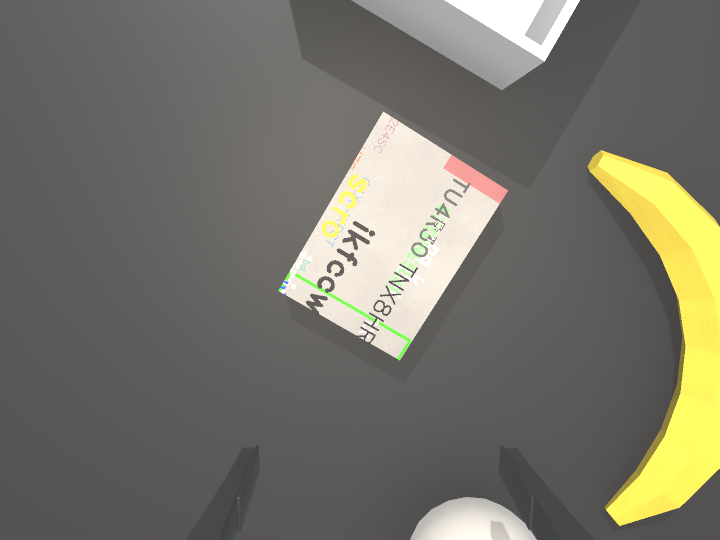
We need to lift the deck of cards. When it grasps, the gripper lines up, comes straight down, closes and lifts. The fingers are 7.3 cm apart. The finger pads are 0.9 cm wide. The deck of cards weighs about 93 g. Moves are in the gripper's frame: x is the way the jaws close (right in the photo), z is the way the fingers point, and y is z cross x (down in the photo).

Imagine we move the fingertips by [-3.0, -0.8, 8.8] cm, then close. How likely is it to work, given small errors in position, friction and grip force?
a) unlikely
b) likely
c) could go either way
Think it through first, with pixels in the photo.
Open fingertips: [231, 342] and [383, 343]
Their height above the table: 1.4 cm
Way in: a finger hits the deck of cards at [384, 351].
Answer: a

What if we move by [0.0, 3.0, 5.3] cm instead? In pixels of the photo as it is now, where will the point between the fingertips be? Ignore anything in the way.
[370, 453]

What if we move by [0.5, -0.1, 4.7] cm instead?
[385, 391]

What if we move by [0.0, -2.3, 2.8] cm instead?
[376, 354]

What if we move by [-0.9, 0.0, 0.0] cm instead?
[350, 458]

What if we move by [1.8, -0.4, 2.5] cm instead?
[425, 410]

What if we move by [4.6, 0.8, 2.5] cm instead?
[502, 440]

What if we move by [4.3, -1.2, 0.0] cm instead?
[523, 423]
